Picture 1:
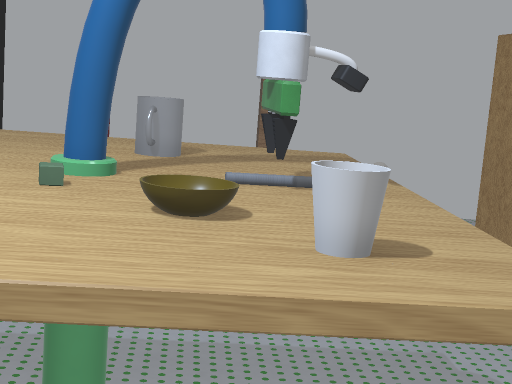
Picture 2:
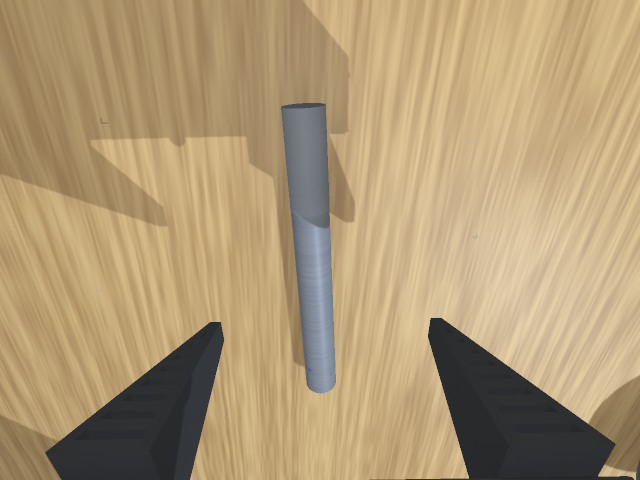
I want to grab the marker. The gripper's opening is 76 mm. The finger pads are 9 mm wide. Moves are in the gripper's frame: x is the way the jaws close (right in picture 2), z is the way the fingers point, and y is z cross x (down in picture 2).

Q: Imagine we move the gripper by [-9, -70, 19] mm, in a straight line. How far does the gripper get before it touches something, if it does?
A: All the way

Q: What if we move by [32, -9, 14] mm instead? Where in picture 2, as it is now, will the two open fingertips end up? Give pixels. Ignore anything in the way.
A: [308, 286] and [504, 282]

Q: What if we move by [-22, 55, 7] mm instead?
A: [196, 414] and [362, 411]

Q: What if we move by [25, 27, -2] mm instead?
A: [295, 384] and [486, 381]
